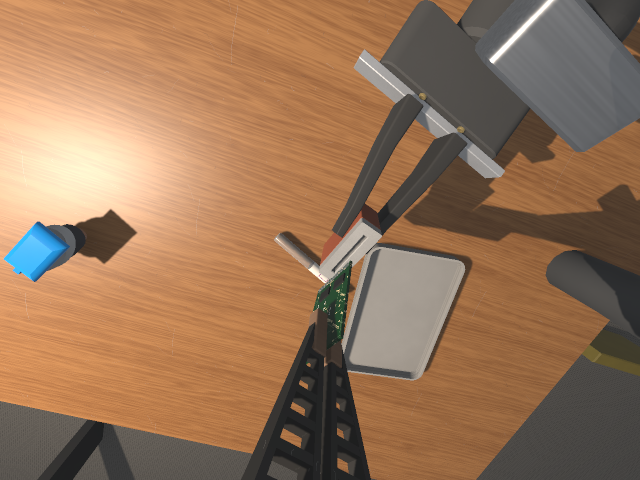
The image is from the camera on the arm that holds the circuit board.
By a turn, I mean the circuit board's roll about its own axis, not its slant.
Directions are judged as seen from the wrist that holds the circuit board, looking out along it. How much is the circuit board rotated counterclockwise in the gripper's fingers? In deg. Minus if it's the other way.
6
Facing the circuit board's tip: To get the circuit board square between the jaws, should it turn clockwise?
No
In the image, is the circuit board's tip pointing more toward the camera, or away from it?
Away
